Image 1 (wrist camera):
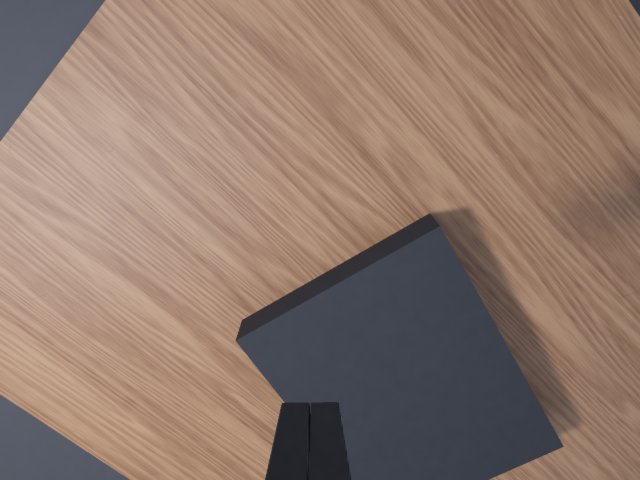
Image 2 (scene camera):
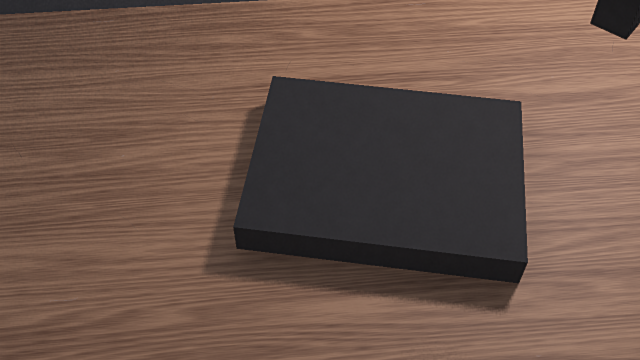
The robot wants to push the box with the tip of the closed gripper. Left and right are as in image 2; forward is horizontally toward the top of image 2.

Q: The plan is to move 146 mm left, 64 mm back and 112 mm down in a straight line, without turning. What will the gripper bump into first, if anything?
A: Nothing
